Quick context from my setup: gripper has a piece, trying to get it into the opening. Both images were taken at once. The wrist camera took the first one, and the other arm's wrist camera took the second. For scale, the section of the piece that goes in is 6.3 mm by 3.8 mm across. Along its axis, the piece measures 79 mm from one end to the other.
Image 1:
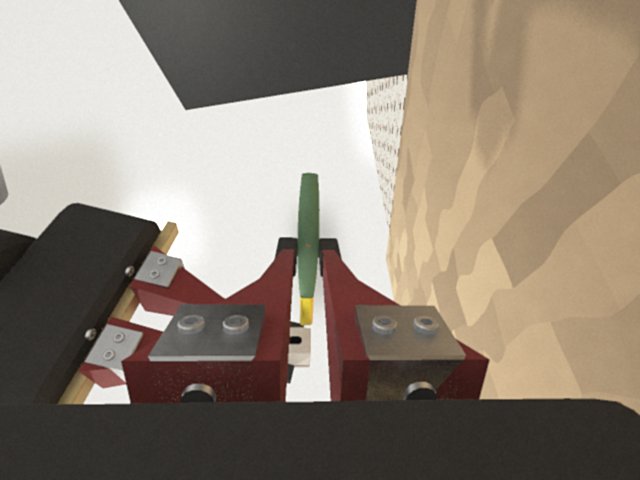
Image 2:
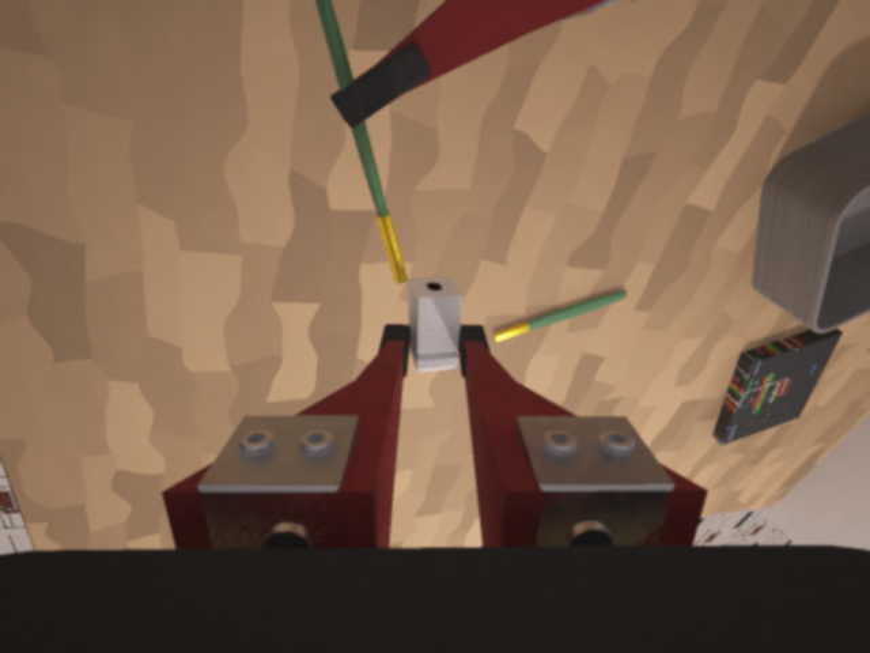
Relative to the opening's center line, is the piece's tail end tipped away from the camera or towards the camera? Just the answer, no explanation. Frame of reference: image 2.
Towards

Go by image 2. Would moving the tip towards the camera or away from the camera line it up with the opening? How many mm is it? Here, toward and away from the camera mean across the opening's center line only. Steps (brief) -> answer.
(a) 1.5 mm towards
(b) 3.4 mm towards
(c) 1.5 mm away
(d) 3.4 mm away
Image 2: tip at [400, 279], opening at [434, 286]
Image 1: tip at [306, 322], opening at [295, 340]
Let g be the gap along the axis, d the offset away from image 2's camera, and s the offset to the right in image 2
s ≈ -9.4 mm
In image 2 it looks 1.6 mm out along the axis: 0.94 g + 0.35 d + 0.01 s = 1.6
In image 1 it looks 5.5 mm across the axis (right is positive): 0.97 d - 0.23 s = 5.5
Solving: g = 0.5 mm, d = 3.4 mm
So: b

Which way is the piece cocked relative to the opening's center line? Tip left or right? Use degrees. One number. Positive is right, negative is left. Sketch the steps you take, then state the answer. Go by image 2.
Tip at [400, 279]
50 mm back along its center line: [346, 85]
If it were straight, that would be at [400, 80]
The difference has a component of 52.9 px left
At about 4.28 px/mm, that's 52.9 / 4.28 = 12.4 mm
Its tail end leans asin(12.4 / 50) = 14° that way, so its tip points right
So: 14

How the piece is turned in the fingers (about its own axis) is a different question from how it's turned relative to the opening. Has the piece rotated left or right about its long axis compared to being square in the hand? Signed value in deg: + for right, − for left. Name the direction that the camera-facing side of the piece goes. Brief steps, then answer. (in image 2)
Across its tip, its midline runs from [394, 281] to [407, 277]
Square in the fingers, that would run from [394, 281] to [407, 277]
So it's rolled about 0°
So: 0

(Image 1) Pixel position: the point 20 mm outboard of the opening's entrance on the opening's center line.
[294, 322]

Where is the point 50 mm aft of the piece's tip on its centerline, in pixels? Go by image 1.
[308, 241]

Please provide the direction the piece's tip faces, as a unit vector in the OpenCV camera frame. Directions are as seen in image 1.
[-0.05, 0.76, 0.64]

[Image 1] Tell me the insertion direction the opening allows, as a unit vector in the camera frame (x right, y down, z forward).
[-0.07, 0.58, 0.82]

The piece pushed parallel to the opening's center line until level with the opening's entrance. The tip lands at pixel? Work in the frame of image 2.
[400, 281]

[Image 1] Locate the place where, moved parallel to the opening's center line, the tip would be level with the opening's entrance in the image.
[306, 323]
